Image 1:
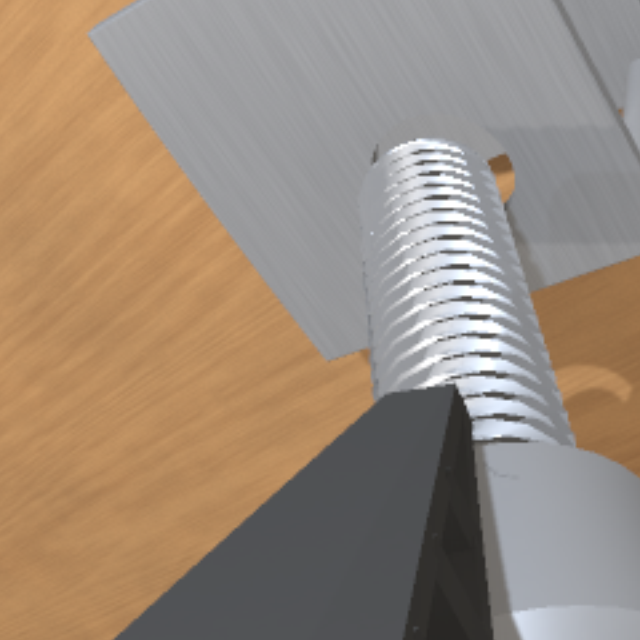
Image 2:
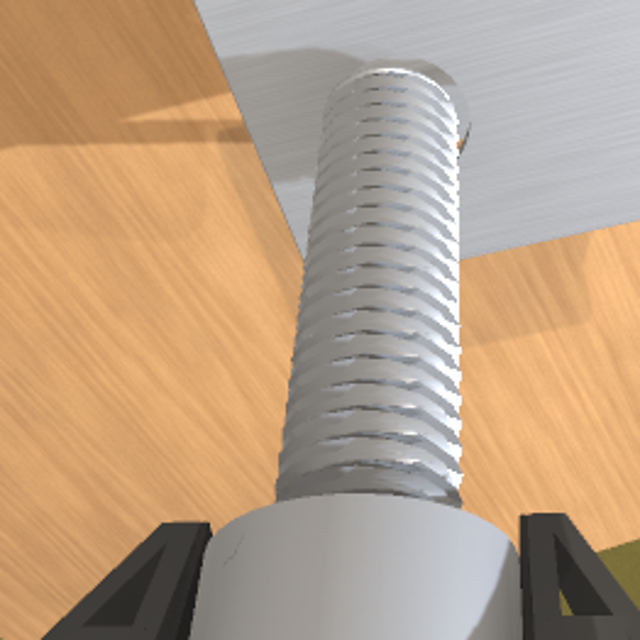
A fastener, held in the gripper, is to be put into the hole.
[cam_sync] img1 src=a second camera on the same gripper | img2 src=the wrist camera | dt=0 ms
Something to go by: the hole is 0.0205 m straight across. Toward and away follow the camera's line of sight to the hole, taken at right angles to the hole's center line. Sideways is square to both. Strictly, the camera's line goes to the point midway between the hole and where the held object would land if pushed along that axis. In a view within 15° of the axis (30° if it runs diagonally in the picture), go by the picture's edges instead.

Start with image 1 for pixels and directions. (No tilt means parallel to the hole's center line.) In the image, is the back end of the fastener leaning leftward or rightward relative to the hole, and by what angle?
Rightward, 14°
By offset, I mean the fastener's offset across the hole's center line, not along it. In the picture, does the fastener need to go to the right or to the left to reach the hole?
It needs to go to the right.
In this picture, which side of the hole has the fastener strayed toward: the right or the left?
It has strayed toward the left.
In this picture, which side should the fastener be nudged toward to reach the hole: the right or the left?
It should be nudged toward the right.
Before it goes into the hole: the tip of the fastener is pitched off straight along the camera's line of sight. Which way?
Away from the lens
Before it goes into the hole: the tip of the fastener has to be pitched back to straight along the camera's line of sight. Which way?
Toward the lens
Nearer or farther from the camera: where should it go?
nearer
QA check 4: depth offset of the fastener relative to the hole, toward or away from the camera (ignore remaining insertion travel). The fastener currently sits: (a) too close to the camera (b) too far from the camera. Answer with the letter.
b
